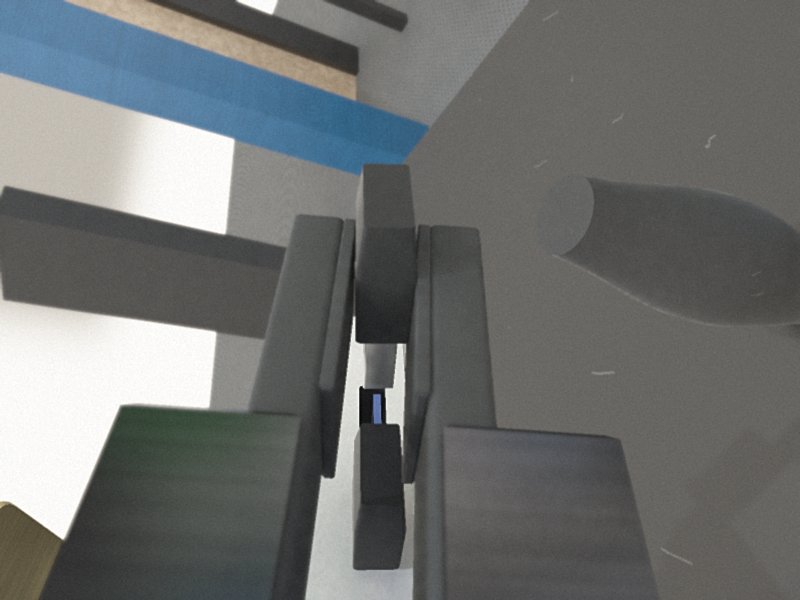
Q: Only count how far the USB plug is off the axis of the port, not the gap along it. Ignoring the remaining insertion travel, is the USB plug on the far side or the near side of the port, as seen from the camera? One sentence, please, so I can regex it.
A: It is on the near side.
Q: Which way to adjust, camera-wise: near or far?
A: Far.
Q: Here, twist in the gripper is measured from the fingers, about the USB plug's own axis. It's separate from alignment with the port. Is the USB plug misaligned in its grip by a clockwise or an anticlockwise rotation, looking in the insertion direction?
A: Anticlockwise
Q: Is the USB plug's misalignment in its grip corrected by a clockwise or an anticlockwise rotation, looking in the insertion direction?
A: Clockwise
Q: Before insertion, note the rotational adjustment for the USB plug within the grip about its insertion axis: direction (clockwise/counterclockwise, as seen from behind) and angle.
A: Clockwise, 5°
